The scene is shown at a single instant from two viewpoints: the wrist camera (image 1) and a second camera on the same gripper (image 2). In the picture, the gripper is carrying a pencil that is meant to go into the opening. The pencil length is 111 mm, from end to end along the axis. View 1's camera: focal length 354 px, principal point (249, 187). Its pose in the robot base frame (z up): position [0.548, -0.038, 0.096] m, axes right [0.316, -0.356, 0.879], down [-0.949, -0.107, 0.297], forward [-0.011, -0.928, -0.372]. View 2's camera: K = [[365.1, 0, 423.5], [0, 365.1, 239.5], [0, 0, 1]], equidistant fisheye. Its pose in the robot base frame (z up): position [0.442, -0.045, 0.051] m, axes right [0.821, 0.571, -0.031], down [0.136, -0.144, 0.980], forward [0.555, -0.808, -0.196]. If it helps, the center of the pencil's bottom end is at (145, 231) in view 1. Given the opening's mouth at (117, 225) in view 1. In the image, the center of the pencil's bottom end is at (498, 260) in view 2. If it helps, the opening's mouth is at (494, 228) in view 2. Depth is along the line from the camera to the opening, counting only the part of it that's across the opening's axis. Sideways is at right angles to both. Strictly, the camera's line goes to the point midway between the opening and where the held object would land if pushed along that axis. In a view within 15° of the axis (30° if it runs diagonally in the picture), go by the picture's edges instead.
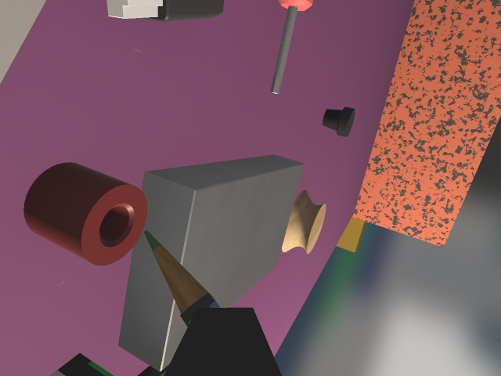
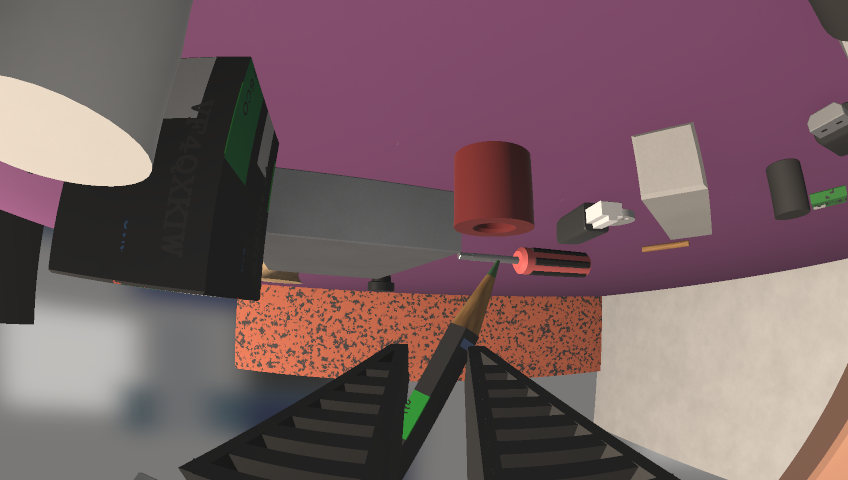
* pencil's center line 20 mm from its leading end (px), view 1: (184, 287)
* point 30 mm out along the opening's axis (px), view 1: (199, 262)
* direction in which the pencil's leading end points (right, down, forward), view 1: [-0.61, -0.74, 0.27]
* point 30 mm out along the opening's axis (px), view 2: (493, 323)
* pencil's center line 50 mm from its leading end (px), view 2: (424, 406)
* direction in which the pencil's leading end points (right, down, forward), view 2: [0.47, -0.78, 0.41]
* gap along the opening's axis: 10.3 mm
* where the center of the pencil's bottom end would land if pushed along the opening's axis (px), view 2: (498, 229)
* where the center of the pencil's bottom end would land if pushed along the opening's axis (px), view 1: (119, 219)
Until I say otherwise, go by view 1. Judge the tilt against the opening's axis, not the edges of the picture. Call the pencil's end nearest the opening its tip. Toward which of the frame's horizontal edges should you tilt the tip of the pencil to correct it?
Toward the bottom edge
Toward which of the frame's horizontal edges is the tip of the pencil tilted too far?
Toward the top edge
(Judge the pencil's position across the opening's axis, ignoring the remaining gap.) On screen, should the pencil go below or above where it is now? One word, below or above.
below
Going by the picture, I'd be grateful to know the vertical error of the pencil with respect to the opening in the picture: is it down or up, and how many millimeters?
Up, 1.7 mm
